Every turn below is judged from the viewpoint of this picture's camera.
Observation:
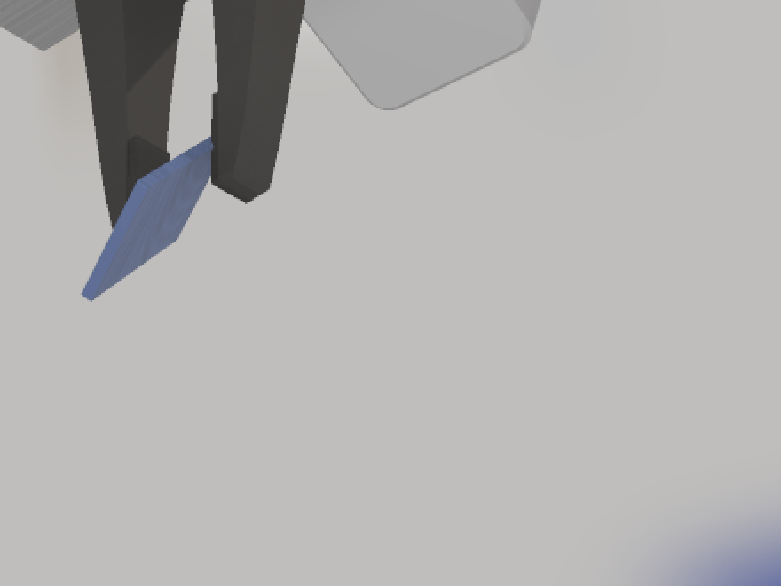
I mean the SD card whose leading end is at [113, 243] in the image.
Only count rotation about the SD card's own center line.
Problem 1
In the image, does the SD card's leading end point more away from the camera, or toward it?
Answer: Toward
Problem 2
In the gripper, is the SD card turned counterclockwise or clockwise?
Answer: Counterclockwise
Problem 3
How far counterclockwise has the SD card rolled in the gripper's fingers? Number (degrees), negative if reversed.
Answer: 31.1
